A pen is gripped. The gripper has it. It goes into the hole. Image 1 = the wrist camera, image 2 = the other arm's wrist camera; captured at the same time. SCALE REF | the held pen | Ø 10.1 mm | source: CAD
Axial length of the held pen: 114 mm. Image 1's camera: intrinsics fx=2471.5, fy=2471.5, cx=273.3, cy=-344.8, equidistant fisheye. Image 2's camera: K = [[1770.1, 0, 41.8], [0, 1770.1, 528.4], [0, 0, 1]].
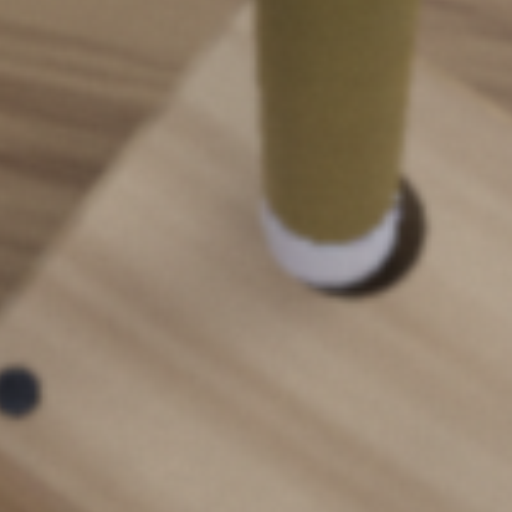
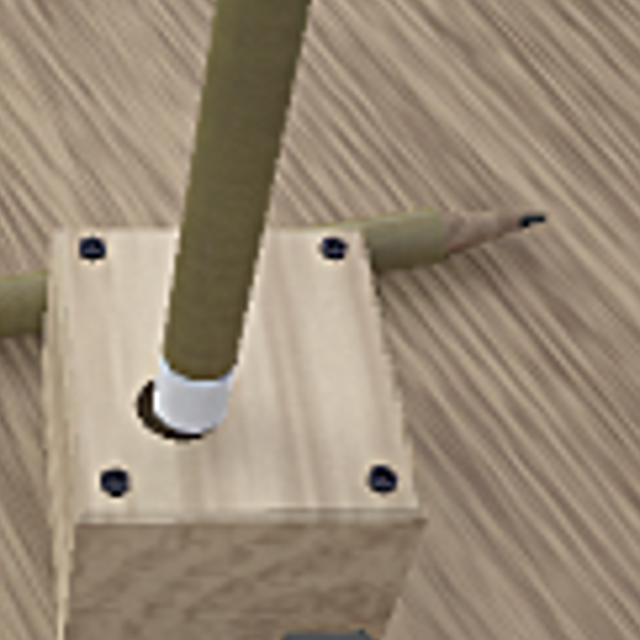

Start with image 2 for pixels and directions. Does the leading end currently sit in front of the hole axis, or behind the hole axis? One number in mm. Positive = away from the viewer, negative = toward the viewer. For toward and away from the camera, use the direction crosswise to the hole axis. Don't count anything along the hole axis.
-0.9

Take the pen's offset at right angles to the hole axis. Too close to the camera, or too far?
Too close.

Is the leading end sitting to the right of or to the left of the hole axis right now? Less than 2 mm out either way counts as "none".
none

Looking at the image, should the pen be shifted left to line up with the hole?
Yes
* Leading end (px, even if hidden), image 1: (329, 226)
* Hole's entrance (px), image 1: (351, 226)
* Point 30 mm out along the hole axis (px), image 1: (358, 97)
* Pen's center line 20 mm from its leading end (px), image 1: (332, 144)
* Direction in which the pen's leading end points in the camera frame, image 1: [0.01, 0.50, 0.86]
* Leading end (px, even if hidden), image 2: (189, 409)
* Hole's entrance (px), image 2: (178, 407)
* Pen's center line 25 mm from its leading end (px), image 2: (212, 279)
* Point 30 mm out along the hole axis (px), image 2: (206, 249)
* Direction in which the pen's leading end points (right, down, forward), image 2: [-0.05, 0.60, 0.80]
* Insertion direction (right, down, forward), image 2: [-0.05, 0.60, 0.80]
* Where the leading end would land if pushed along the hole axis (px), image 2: (188, 414)
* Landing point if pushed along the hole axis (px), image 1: (329, 230)

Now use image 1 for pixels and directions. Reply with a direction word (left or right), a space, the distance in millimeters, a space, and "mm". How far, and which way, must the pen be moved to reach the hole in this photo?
right 1.7 mm

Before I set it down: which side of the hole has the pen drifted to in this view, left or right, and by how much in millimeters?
Left, 1.7 millimeters
